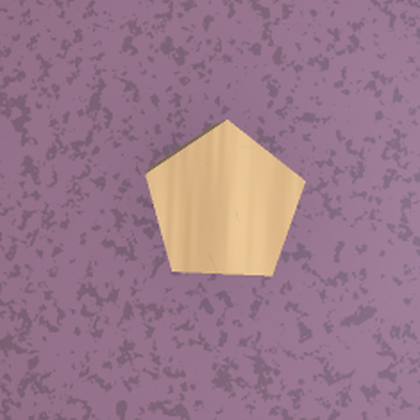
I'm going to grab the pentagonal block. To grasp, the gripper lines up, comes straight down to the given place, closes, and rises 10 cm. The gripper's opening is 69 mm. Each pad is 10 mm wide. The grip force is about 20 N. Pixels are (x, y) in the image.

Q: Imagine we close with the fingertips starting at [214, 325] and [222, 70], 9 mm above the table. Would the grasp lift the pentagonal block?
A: Yes
